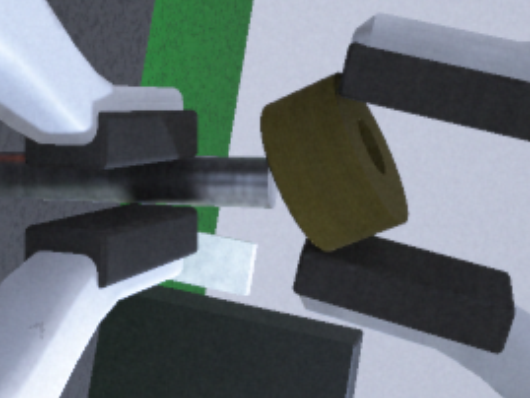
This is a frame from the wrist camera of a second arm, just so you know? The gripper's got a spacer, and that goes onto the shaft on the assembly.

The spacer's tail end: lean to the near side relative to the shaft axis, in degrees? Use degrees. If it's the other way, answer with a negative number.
8.7
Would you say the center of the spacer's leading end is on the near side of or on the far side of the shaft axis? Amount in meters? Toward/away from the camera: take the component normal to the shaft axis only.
near side, 0.005 m
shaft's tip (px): [272, 182]
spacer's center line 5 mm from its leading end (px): [334, 161]
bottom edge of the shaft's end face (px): [272, 208]
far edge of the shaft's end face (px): [277, 182]
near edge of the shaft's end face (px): [267, 182]
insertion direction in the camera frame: [-0.95, 0.00, 0.32]
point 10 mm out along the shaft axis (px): [351, 185]
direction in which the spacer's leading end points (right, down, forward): [-0.83, 0.41, 0.39]
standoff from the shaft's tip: 0.004 m
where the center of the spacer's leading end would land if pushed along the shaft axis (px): [265, 176]
